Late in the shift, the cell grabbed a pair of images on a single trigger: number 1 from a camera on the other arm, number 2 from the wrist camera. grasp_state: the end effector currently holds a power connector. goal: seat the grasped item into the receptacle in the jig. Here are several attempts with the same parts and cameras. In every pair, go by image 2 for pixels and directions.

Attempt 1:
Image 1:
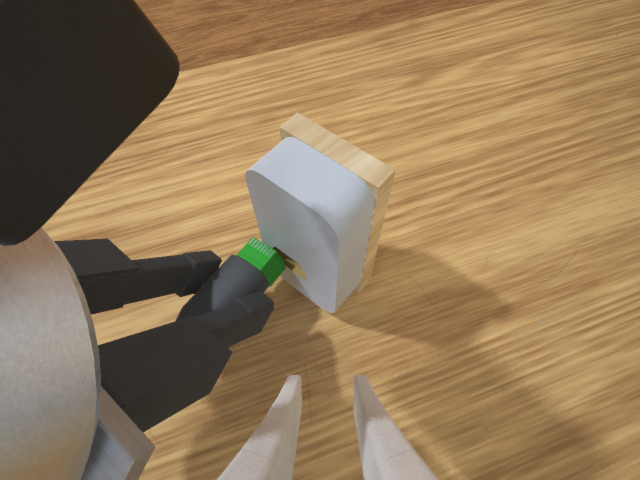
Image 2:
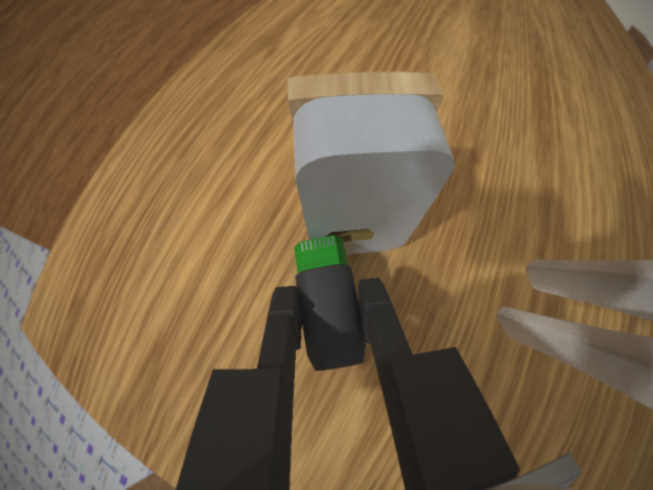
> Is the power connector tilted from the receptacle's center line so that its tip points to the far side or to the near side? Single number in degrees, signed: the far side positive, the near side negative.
0
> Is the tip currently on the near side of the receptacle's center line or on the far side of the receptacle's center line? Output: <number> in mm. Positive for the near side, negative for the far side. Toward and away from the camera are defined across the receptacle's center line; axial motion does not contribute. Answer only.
-1.9
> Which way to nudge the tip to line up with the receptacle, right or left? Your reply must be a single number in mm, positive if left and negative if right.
-12.2
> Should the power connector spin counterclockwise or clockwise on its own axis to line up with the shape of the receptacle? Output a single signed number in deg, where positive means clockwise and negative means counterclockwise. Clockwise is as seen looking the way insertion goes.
4
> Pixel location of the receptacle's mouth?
(349, 236)
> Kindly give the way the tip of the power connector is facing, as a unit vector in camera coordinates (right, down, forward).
[-0.16, -0.94, 0.31]

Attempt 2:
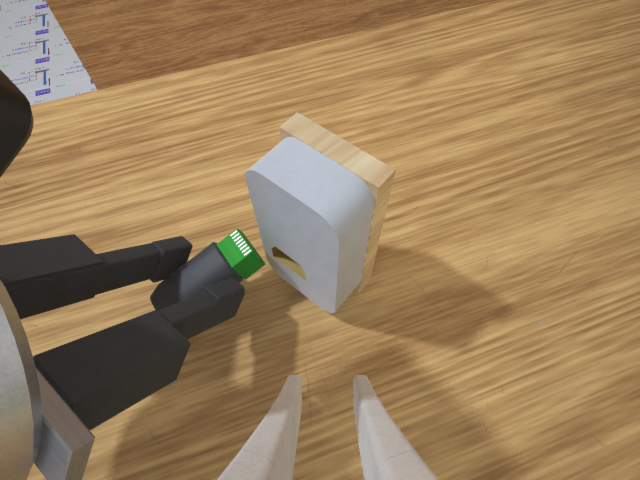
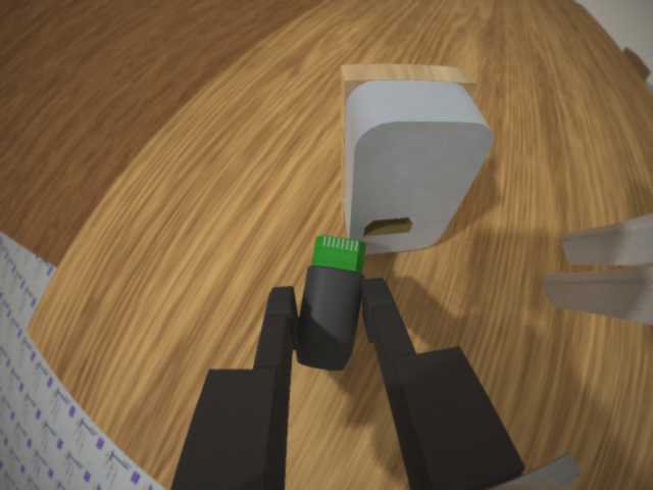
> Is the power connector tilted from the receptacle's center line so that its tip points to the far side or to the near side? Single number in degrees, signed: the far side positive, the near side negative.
-13
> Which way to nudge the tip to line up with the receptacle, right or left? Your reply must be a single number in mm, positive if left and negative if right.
-19.1
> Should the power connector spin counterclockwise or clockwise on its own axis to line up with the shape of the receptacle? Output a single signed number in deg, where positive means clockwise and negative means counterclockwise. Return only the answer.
0
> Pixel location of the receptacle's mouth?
(388, 227)
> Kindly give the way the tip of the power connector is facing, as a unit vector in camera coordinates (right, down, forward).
[0.16, -0.97, 0.18]

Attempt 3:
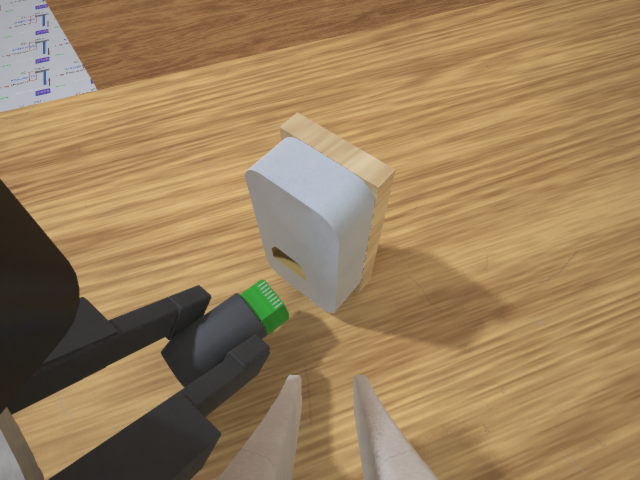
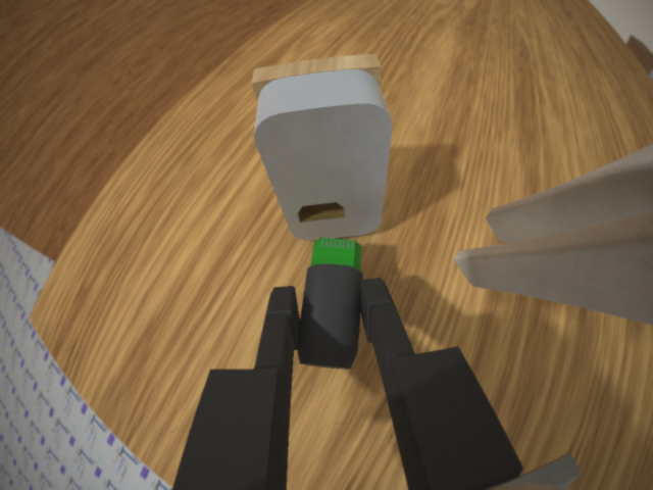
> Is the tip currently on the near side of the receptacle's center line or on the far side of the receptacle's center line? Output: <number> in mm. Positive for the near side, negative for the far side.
-2.6
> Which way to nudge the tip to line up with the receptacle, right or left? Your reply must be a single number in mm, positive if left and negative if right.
5.6
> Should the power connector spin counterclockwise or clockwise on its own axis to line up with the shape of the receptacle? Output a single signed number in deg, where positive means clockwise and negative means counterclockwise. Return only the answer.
-3
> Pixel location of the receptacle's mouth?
(320, 212)
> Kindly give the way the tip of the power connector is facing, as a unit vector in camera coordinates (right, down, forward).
[0.11, -0.89, 0.44]

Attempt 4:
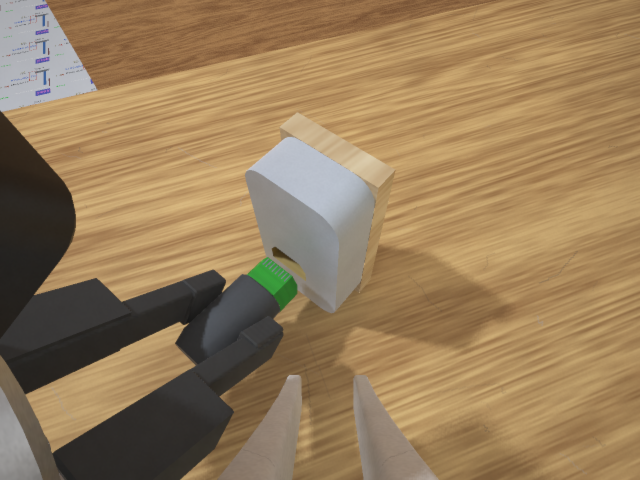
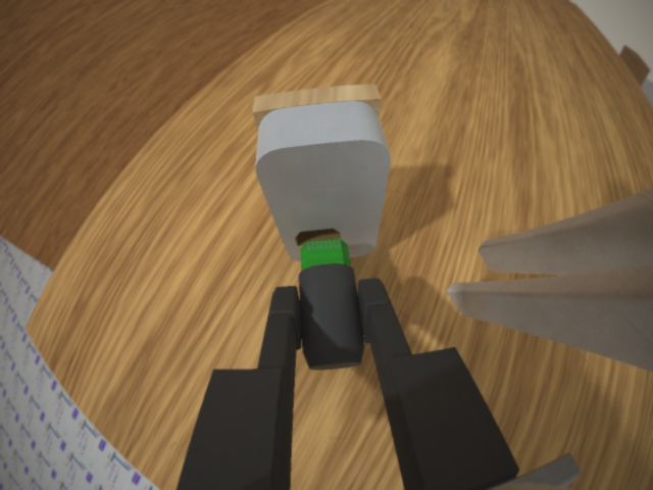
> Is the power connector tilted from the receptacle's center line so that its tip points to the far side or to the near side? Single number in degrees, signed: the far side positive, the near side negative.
4
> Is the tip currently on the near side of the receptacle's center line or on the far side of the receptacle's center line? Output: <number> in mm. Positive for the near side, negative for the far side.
3.3
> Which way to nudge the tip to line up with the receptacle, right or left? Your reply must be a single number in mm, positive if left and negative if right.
2.1
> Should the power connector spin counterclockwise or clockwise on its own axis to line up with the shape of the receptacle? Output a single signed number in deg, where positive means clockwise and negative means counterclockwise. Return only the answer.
-2
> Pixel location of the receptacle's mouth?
(318, 237)
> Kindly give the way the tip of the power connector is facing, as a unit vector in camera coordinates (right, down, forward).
[-0.08, -0.85, 0.51]

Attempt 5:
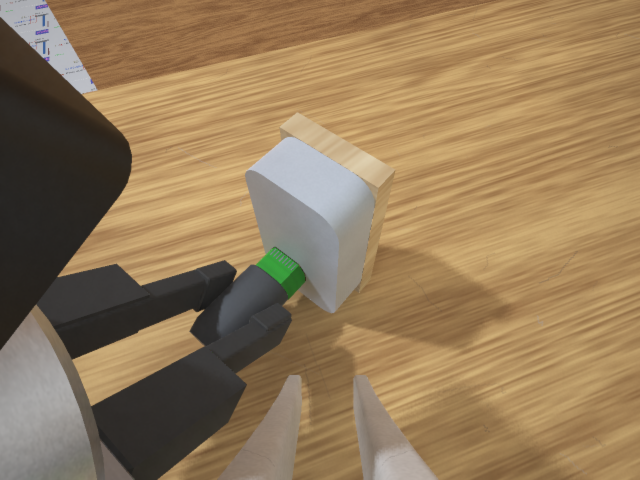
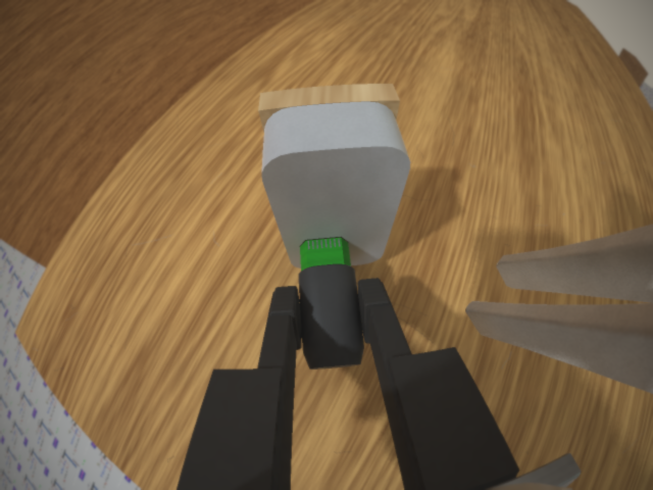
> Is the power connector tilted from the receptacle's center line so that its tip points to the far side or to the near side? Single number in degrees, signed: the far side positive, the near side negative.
0
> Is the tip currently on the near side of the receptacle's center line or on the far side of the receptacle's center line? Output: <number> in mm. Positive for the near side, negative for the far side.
0.0
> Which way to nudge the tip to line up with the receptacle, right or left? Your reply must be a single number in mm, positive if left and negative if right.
0.0
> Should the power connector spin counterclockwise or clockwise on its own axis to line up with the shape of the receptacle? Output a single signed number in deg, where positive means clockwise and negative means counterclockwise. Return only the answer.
0
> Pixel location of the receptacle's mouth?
(324, 245)
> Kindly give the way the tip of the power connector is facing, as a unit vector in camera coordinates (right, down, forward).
[-0.08, -0.89, 0.44]
